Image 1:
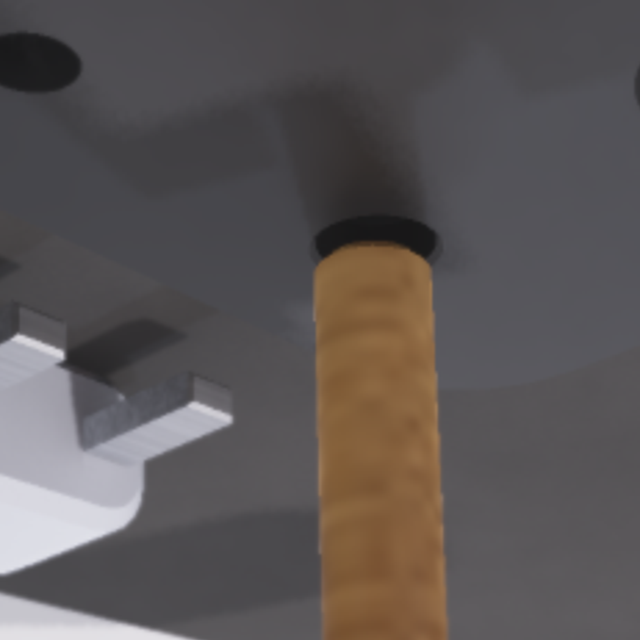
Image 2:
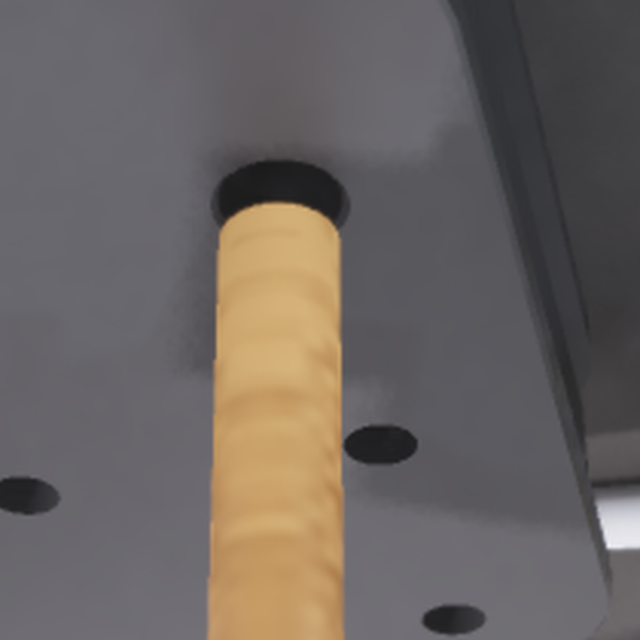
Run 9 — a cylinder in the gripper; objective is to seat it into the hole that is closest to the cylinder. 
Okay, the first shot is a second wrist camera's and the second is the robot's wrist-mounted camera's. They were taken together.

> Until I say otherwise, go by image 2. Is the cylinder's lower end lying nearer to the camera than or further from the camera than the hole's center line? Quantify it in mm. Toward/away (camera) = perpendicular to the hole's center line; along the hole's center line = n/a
0.8 mm further
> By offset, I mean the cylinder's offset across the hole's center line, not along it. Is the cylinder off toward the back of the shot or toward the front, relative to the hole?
Toward the back
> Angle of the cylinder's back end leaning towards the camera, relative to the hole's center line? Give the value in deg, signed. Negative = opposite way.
0
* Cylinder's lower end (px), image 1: [372, 263]
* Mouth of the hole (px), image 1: [376, 249]
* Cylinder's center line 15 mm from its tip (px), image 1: [379, 473]
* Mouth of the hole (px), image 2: [280, 206]
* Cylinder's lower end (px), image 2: [279, 232]
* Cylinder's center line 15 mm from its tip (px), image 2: [277, 426]
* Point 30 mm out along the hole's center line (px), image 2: [276, 617]
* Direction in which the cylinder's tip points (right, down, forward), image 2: [0.00, -0.86, 0.51]
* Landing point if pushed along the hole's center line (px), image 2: [279, 214]
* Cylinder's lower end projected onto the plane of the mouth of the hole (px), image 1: [371, 243]
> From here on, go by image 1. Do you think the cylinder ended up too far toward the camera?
Yes
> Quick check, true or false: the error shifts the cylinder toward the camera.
True
